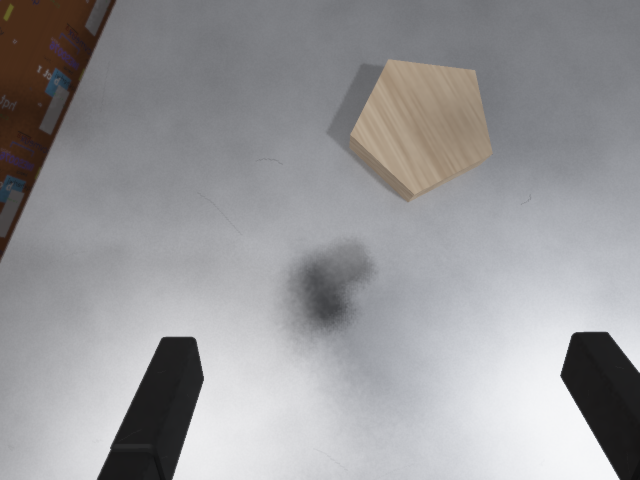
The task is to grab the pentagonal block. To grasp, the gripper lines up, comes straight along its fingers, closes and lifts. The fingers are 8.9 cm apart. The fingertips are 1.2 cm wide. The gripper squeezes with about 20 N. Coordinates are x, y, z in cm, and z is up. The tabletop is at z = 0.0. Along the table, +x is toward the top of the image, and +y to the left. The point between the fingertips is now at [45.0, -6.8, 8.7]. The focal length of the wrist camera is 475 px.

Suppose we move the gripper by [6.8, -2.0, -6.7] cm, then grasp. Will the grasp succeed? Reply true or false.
false
